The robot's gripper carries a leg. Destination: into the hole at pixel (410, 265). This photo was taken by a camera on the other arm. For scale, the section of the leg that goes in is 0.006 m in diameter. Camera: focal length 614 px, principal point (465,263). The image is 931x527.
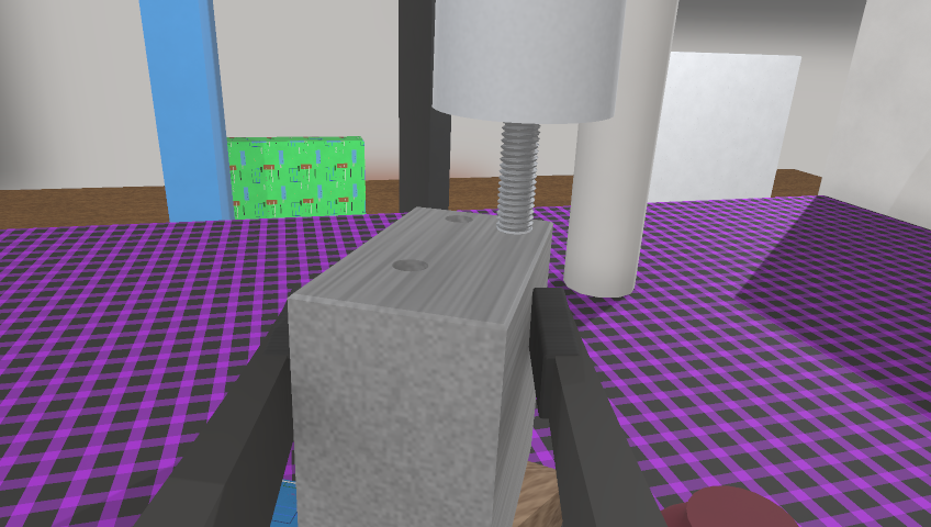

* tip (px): (514,229)
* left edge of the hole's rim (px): (392,264)
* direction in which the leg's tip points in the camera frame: [-0.03, 0.92, 0.38]

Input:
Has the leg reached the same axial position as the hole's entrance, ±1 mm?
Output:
no
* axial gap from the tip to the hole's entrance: 10 mm
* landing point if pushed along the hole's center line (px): (509,286)
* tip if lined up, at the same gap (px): (411,211)

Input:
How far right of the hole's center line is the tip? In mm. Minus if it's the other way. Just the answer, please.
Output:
17

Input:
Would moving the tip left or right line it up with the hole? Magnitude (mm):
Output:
17 mm left

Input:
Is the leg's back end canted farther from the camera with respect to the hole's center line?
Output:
no

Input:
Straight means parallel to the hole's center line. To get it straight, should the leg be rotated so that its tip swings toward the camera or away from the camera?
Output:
Toward the camera

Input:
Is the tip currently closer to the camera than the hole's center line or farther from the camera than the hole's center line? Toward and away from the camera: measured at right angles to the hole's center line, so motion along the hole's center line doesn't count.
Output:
closer

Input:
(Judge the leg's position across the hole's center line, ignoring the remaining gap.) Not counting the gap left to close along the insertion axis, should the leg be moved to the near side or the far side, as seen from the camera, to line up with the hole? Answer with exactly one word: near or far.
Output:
far
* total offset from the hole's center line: 19 mm
